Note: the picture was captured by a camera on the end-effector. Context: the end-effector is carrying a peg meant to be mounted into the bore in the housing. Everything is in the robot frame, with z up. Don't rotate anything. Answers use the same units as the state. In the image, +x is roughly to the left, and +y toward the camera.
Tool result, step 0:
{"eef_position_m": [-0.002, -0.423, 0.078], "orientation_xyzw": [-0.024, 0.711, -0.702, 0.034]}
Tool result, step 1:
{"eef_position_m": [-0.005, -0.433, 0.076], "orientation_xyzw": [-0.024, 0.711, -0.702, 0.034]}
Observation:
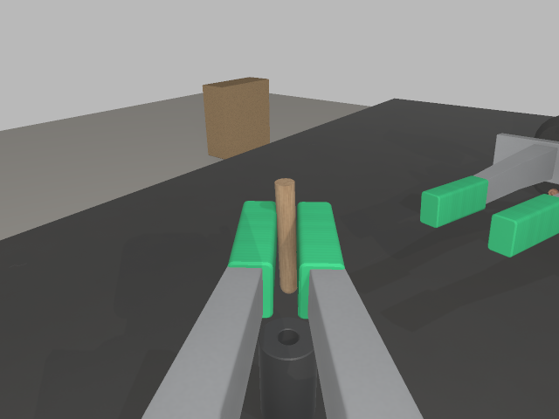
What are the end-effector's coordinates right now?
[-0.005, -0.433, 0.076]

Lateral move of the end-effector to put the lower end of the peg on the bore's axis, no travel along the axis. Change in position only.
[0.001, -0.005, 0.000]
